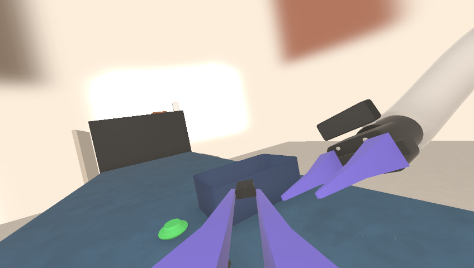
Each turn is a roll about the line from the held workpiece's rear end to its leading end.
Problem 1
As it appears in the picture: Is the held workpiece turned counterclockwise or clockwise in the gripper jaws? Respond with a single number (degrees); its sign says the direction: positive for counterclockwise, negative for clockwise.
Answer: 11

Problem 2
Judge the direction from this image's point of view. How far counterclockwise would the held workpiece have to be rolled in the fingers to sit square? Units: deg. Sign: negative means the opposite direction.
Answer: -11

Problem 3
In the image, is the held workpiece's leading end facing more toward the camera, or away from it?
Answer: away
